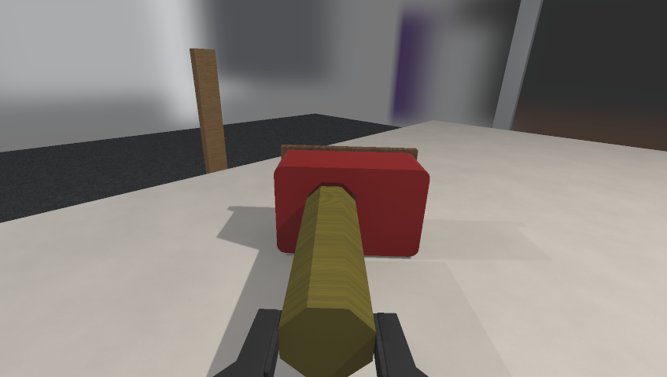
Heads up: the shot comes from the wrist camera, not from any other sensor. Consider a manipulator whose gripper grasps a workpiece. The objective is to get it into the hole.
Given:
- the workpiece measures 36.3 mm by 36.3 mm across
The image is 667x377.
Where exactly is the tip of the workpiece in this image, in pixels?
(330, 208)
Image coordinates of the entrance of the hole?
(331, 205)
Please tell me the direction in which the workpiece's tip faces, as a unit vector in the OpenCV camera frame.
[0.02, -0.37, 0.93]
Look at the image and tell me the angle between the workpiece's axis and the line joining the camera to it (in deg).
26
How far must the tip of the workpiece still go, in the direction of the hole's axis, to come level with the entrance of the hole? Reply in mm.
6.0 mm
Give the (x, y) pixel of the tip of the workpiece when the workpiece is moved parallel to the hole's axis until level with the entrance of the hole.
(330, 205)
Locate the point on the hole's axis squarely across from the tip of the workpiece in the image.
(331, 209)
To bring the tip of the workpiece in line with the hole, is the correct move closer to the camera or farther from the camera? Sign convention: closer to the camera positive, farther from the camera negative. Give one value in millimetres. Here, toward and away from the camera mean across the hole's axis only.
-0.1
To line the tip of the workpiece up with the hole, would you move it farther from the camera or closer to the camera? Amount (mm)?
0.1 mm farther
